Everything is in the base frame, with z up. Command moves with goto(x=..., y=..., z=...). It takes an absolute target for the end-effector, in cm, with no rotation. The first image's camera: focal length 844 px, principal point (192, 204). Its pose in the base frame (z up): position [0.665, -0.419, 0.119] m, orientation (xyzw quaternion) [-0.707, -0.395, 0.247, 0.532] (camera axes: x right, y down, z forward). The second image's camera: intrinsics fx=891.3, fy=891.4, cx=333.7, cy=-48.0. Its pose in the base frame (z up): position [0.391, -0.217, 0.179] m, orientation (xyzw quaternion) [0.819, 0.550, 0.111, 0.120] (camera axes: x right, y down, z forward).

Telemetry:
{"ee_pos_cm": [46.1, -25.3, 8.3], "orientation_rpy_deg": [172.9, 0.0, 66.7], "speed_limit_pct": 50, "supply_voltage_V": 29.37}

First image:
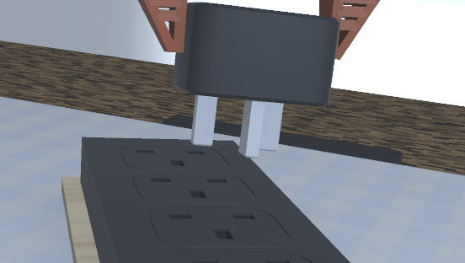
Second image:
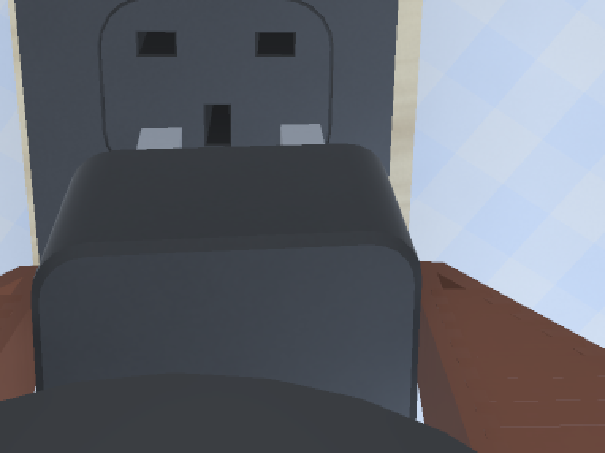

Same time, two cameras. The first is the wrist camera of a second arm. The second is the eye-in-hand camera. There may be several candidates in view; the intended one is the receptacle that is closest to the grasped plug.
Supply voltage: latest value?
29.37 V

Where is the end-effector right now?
[46.1, -25.3, 8.3]

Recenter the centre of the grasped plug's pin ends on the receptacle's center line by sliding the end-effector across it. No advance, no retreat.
goto(x=45.5, y=-25.5, z=8.3)

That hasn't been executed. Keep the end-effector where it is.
goto(x=46.1, y=-25.3, z=8.3)
